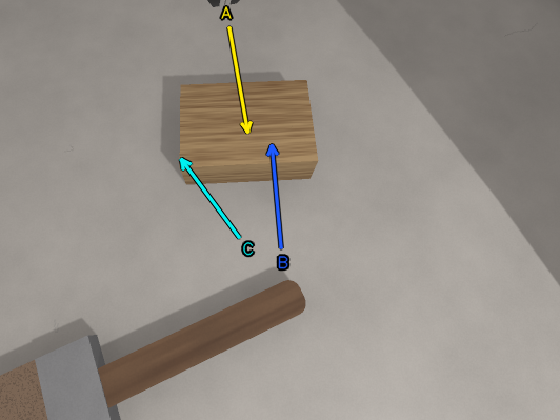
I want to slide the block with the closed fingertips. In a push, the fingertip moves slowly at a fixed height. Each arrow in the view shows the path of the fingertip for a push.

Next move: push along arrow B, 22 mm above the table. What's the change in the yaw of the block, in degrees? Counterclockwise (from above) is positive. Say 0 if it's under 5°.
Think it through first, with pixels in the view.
The push goes from (281, 247) to (271, 145).
In the view, it goes mostly up.
The center of mass is at (246, 132). Projected to the push's height, it's at (246, 125).
The push's line passes right of the center of mass.
Pushing up, right of the center of mass, turns it counterclockwise.
Answer: 12
